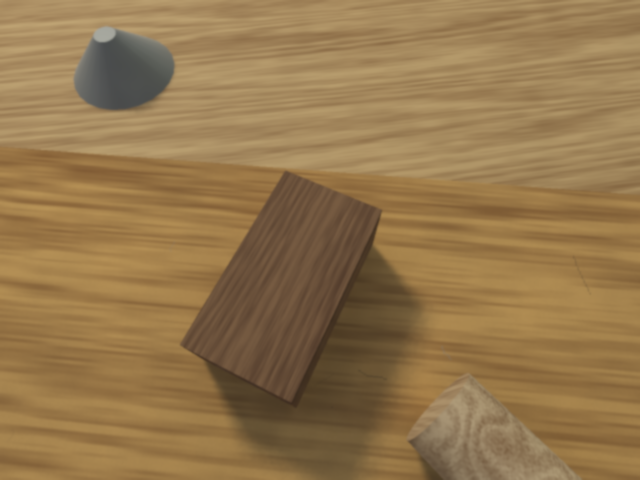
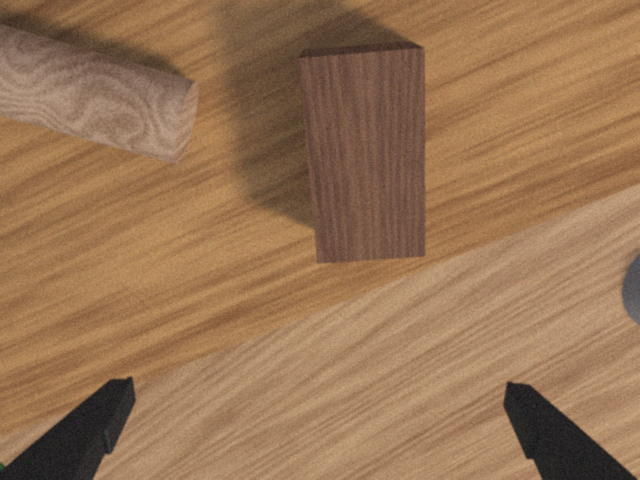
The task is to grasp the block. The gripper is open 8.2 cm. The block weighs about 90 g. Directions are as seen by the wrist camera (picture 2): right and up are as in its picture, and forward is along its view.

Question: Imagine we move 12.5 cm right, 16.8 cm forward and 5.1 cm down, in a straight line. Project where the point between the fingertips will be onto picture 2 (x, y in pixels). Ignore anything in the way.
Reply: (558, 401)

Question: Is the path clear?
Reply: Yes
